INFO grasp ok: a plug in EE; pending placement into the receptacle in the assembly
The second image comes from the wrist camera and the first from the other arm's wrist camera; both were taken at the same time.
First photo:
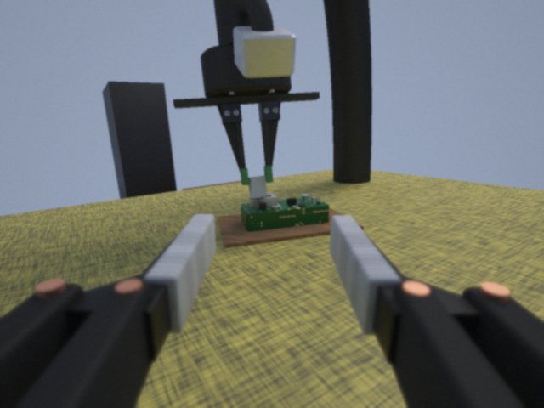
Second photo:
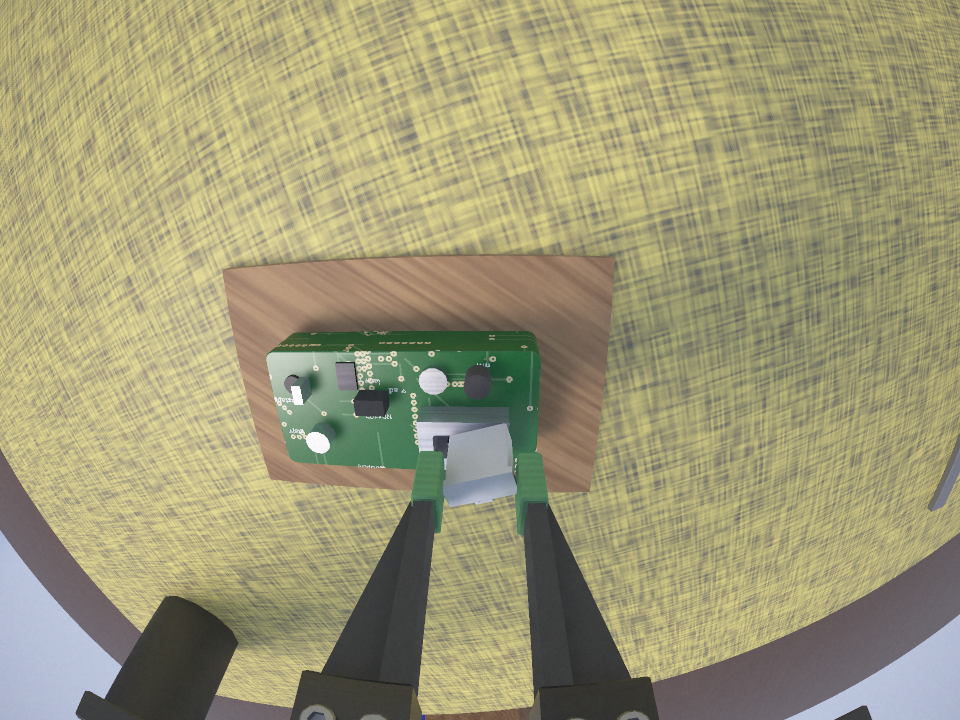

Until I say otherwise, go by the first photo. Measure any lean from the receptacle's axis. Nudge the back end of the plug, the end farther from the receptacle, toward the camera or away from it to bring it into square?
Toward the camera
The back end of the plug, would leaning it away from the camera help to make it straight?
No
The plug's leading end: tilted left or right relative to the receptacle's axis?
Right
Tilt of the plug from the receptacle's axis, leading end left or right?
Right
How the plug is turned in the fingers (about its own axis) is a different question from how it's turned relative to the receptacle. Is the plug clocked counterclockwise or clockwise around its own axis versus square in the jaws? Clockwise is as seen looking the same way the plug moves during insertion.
Counterclockwise
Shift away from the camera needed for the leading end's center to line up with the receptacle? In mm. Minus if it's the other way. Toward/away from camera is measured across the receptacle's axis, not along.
4.2
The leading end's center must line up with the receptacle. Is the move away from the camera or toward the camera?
Away
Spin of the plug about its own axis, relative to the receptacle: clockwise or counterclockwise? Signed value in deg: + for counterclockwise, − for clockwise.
16
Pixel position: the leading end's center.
x=258, y=197
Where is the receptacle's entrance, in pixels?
x=262, y=196
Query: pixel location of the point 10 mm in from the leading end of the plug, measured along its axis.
x=257, y=186
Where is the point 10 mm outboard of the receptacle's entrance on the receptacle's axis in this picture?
x=262, y=186
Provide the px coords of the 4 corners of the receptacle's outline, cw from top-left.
x=253, y=196, x=270, y=195, x=272, y=196, x=255, y=198
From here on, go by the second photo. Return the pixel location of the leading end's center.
x=480, y=438
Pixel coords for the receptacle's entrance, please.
x=463, y=447
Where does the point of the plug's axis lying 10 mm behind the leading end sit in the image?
x=480, y=463
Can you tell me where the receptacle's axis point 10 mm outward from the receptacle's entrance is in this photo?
x=460, y=469
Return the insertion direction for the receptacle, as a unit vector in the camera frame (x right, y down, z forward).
[0.04, -0.39, 0.92]
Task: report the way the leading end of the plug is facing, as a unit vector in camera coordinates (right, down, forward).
[0.01, -0.48, 0.88]
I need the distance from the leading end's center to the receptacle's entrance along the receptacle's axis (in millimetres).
0.5
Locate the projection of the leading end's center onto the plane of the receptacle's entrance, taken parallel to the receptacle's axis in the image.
x=480, y=437
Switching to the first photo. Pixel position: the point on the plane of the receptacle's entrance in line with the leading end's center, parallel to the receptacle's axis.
x=258, y=197
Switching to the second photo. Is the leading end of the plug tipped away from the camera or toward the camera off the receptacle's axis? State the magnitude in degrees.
5° toward
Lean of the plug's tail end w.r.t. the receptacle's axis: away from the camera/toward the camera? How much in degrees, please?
5° away
